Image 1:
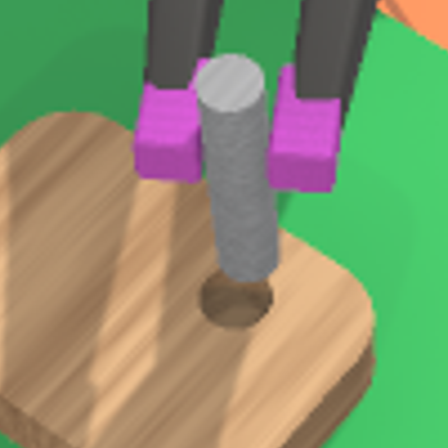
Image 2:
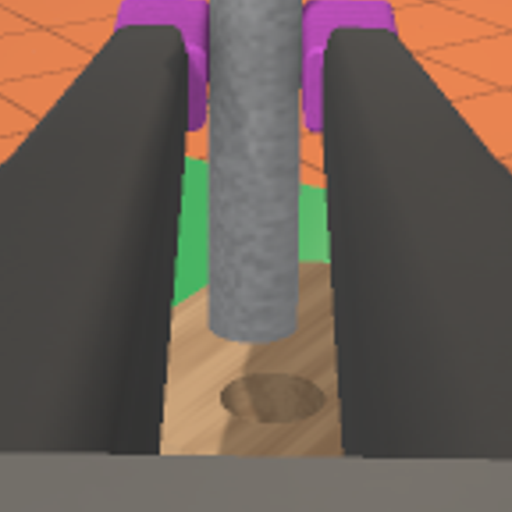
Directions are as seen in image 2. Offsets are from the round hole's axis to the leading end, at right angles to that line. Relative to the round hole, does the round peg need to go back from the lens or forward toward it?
Back from the lens, 1.8 mm.
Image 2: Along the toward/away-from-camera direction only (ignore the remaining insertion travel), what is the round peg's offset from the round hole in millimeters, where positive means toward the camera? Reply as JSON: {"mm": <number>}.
{"mm": 1.8}
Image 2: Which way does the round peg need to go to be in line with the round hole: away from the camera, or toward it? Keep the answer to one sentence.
It needs to go away from the camera.
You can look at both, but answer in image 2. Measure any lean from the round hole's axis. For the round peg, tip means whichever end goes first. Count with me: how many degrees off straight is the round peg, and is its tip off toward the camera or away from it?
2 degrees, toward the camera.
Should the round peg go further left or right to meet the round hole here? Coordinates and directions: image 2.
right
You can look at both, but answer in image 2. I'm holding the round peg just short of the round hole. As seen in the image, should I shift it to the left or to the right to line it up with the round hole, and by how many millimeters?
To the right, 2.1 mm
